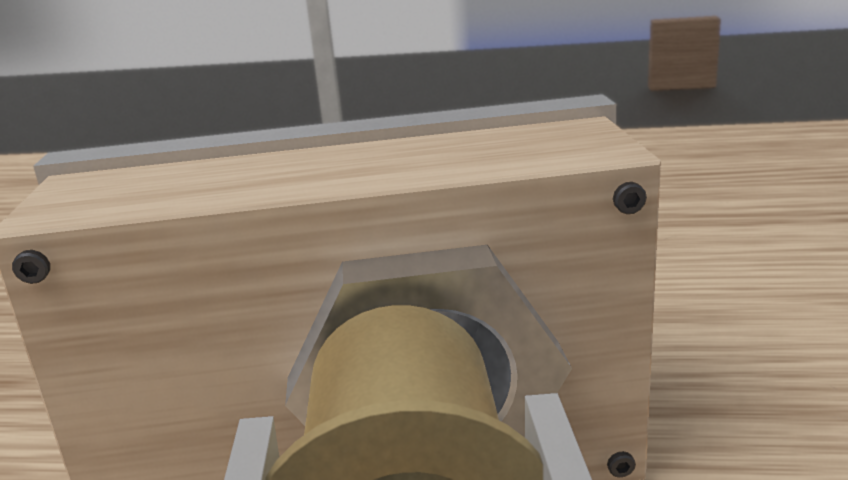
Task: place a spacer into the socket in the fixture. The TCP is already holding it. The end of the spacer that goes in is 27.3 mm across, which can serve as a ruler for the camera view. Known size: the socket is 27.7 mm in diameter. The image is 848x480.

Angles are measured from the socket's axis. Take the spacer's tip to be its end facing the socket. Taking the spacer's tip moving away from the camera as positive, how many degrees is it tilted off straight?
2°
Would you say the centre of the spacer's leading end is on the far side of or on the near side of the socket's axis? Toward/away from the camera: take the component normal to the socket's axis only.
Near side
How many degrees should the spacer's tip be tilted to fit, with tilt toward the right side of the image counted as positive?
-2°
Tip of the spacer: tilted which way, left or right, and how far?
2° to the right
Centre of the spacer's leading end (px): (399,383)
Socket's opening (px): (430,386)
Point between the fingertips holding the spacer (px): (405,472)
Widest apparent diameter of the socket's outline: 166 px
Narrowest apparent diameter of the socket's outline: 138 px
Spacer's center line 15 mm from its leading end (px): (403,442)
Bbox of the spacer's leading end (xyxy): [311, 305, 485, 454]
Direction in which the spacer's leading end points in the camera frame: [-0.07, -0.38, 0.92]
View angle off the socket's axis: 35°
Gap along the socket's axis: 5.8 mm
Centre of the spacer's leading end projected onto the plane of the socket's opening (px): (396,363)
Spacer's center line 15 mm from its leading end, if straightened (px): (407,444)
